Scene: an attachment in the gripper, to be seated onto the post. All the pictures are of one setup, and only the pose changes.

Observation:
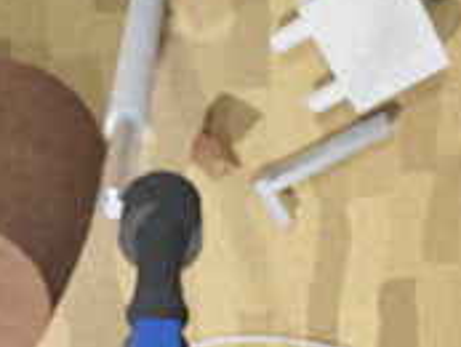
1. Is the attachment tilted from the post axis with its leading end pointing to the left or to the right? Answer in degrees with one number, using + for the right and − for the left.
-1.0
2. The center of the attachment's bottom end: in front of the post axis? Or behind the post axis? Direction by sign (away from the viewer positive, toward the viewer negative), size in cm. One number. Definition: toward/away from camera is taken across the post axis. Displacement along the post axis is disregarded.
-0.33
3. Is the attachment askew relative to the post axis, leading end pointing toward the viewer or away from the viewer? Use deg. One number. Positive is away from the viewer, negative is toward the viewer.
0.9
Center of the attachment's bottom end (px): x=162, y=205
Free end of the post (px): x=114, y=209
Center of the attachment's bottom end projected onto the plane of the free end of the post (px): x=162, y=202
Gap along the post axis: 0.13 cm

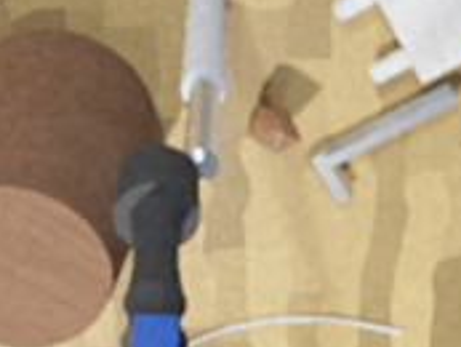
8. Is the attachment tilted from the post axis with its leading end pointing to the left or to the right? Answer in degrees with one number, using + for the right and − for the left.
-2.8
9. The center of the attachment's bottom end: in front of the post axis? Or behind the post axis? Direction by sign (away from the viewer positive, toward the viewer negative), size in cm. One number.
0.23
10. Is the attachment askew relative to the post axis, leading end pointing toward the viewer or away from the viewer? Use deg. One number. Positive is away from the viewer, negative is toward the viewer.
-5.1
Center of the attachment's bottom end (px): x=157, y=178
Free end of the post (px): x=201, y=169
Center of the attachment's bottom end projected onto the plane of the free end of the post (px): x=158, y=175
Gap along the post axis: 0.10 cm

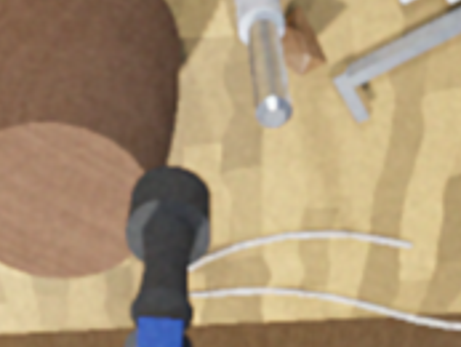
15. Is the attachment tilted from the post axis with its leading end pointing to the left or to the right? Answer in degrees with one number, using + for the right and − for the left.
1.9
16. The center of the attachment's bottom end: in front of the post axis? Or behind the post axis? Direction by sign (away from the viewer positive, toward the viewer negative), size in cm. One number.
1.09
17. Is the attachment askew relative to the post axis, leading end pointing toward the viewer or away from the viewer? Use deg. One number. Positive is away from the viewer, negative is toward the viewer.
7.3
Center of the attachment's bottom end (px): x=171, y=200
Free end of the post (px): x=275, y=117
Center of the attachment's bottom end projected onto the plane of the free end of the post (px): x=171, y=166
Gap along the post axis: 1.22 cm

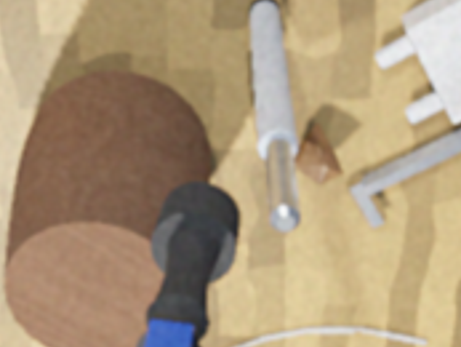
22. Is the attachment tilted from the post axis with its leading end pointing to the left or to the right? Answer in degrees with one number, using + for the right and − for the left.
5.1
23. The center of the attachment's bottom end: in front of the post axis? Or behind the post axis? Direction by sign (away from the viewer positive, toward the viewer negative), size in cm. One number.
-1.98
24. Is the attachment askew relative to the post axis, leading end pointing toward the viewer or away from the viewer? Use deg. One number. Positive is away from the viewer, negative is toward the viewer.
4.8
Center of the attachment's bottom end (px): x=200, y=217
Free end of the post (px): x=286, y=223
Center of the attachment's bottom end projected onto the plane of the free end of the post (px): x=202, y=160
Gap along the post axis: 2.47 cm

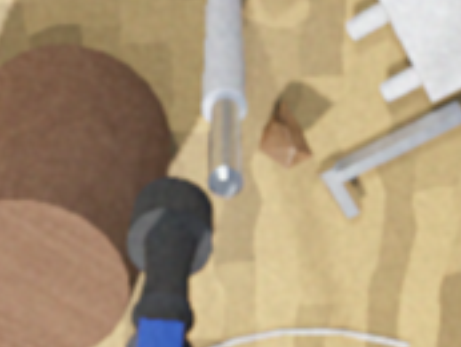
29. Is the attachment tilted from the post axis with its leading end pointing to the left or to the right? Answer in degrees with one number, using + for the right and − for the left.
0.4
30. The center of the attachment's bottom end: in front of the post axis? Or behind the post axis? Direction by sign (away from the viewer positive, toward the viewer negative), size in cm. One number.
0.52
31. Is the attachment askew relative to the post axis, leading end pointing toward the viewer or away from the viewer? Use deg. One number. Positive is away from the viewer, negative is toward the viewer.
2.1
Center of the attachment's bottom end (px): x=173, y=211
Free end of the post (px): x=225, y=187
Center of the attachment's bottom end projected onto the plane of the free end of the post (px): x=174, y=205
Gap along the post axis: 0.27 cm

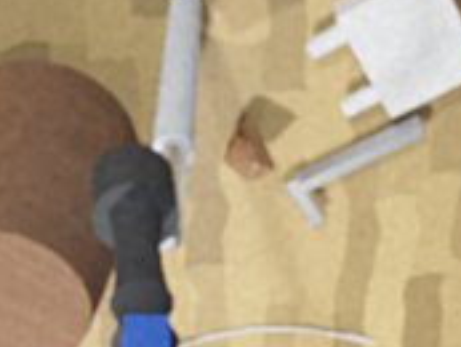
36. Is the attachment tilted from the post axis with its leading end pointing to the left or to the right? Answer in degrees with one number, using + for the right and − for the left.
-7.5
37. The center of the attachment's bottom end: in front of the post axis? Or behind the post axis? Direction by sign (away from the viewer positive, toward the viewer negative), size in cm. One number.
-1.91
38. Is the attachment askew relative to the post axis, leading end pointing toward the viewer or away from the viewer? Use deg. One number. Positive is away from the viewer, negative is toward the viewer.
-1.8
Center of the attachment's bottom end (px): x=132, y=178
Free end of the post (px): x=165, y=242
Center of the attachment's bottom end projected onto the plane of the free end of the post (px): x=133, y=169
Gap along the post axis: 0.35 cm

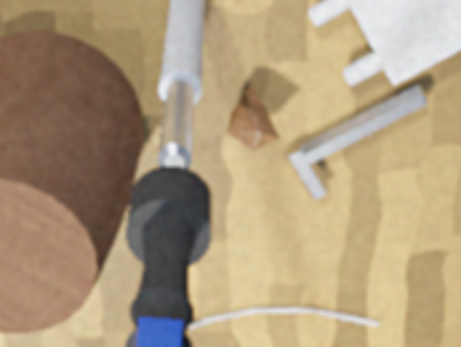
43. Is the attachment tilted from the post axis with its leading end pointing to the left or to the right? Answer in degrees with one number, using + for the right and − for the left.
0.0
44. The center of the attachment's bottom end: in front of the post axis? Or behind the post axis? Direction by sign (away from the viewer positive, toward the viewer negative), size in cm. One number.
0.00
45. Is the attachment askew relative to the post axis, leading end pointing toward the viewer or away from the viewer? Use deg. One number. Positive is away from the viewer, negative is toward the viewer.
0.0
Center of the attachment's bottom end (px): x=171, y=200
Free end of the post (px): x=174, y=163
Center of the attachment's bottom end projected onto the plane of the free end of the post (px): x=174, y=163
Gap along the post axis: 1.62 cm
